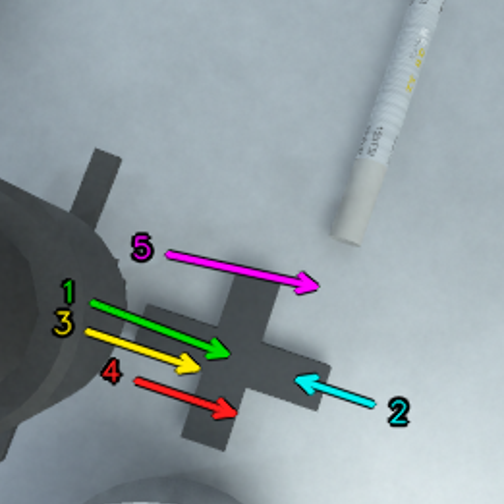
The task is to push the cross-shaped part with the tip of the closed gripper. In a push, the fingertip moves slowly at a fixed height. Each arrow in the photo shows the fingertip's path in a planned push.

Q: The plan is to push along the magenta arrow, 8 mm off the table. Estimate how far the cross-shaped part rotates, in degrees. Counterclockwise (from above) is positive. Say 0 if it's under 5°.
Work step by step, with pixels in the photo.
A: The push goes from [168, 254] to [314, 286].
In the photo, it goes mostly right.
The center of mass is at [231, 356].
The push's line passes above the center of mass.
Pushing right, above the center of mass, turns it clockwise.
Answer: -45
